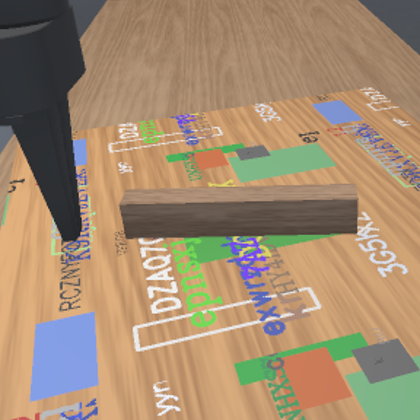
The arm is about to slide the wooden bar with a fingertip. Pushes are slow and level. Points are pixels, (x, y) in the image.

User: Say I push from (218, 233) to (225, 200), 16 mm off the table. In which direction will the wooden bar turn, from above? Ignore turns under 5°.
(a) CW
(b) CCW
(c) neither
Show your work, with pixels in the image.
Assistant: In the image, it goes mostly up.
The center of mass is at (240, 211).
The push's line passes left of the center of mass.
Pushing up, left of the center of mass, turns it clockwise.
Answer: a
